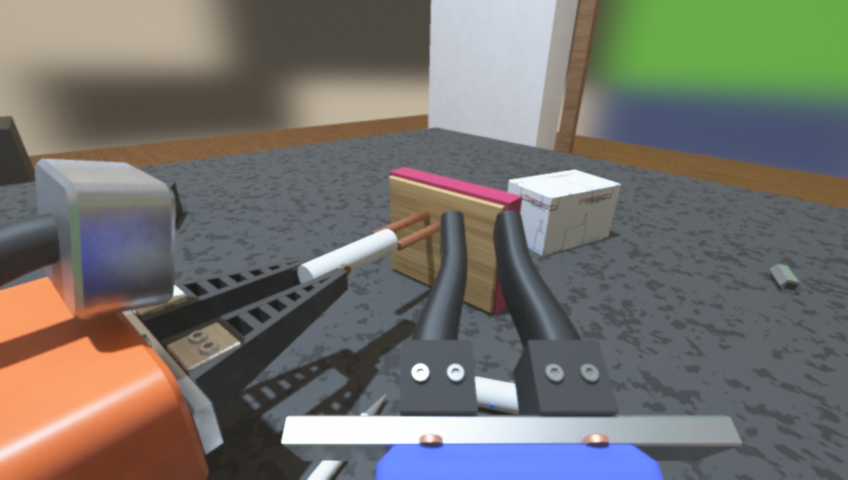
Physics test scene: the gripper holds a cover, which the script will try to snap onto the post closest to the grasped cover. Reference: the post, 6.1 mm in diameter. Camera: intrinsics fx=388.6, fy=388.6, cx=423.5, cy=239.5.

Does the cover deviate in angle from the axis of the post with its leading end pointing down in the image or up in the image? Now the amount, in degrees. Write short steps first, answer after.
Leading end at (389, 240)
50 mm back along its center line: (317, 273)
If it were straight, that would be at (317, 273)
The difference has a component of 0.0 px up in the image
At about 2.07 px/mm, that's 0.0 / 2.07 = 0.0 mm
Its tail end leans asin(0.0 / 50) = 0° that way
So: 0°
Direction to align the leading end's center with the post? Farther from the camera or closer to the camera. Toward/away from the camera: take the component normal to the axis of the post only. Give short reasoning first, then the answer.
Leading end at (389, 240), post at (397, 246)
Gap along the axis ≈ 0.7 mm
Pushed straight on, it lands at (390, 240)
Its miss has a component of 4.0 px farther from the camera
Scale that way ≈ 1.13 px/mm
Offset = 4.0 / 1.13 = 3.5 mm
So: Closer
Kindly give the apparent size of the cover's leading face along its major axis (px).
24 px
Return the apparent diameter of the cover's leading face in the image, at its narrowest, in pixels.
15 px
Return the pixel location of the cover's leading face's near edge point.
(396, 237)
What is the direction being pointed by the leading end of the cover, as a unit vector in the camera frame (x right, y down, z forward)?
[0.64, -0.32, 0.70]
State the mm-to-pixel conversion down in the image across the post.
1.8
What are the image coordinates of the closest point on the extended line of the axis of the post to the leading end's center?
(396, 246)
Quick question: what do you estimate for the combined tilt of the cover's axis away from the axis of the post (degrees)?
0°
